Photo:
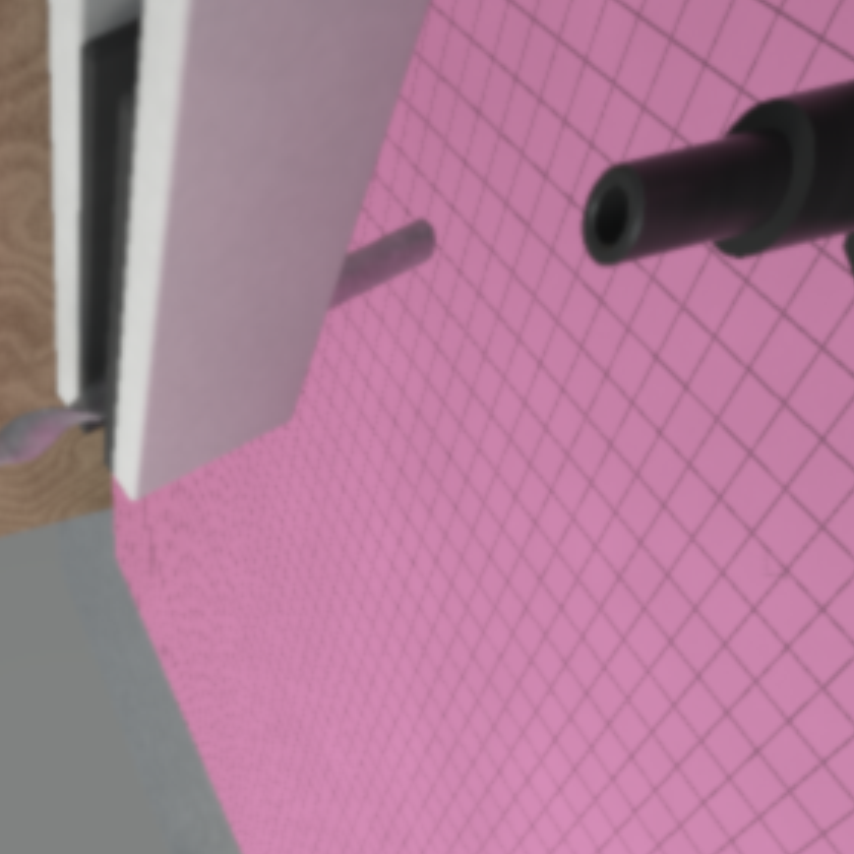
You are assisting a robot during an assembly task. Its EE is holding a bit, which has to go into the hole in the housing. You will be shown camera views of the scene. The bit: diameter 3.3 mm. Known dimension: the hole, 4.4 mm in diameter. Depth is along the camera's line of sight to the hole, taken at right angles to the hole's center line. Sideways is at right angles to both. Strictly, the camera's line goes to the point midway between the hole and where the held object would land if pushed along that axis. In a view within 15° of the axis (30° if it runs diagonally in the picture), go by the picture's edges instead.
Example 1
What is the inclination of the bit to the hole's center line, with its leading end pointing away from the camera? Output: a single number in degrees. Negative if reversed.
9.6
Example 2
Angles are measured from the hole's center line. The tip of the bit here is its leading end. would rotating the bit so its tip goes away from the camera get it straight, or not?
no
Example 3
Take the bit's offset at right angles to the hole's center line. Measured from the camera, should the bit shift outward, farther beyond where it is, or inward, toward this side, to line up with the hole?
Outward
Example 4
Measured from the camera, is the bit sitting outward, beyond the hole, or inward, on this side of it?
Inward
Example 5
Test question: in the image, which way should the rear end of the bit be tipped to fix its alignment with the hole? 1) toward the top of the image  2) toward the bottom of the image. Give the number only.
1
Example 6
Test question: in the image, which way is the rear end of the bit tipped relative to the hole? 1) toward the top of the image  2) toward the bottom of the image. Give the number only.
2
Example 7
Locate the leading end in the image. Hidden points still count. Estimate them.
(425, 238)
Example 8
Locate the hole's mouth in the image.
(607, 217)
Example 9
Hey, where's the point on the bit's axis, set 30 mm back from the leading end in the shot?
(119, 391)
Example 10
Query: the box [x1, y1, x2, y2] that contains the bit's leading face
[412, 216, 438, 260]
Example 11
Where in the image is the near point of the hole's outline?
(625, 213)
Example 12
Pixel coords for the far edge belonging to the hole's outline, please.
(590, 221)
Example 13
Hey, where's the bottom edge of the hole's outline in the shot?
(605, 246)
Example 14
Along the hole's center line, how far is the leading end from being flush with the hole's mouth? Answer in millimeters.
18 mm
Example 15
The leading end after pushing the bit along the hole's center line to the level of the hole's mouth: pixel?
(624, 190)
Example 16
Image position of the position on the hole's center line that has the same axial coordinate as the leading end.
(414, 264)
